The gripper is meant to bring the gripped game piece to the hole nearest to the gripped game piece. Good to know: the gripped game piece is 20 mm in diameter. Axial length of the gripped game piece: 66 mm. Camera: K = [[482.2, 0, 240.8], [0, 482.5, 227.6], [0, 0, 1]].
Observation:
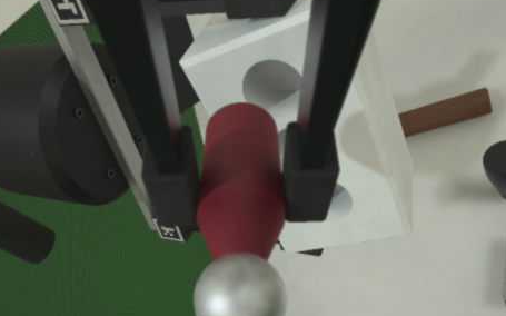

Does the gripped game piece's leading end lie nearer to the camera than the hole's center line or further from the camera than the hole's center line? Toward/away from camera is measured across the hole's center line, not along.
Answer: nearer

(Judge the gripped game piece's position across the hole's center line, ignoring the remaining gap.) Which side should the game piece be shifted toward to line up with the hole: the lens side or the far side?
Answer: the far side

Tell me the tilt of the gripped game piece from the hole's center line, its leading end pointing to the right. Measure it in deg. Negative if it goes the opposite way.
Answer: -13

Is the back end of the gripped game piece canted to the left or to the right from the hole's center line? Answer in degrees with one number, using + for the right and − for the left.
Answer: 13

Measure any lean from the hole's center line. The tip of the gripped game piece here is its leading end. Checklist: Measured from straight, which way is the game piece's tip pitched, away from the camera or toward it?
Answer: The tip is pitched 5° away from the camera.

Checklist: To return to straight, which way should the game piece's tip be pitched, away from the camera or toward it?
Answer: The tip should be pitched 5° toward the camera.

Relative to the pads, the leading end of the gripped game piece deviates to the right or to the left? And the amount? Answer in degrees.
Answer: right, 1 degree

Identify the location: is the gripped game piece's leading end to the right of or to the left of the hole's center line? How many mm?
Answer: left, 3.9 mm
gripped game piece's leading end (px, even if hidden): (241, 133)
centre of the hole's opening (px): (273, 90)
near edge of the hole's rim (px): (285, 62)
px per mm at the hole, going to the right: 3.0
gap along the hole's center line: 35.4 mm
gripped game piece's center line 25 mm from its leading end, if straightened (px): (216, 191)
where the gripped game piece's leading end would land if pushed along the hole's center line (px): (267, 73)
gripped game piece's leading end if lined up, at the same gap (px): (249, 152)
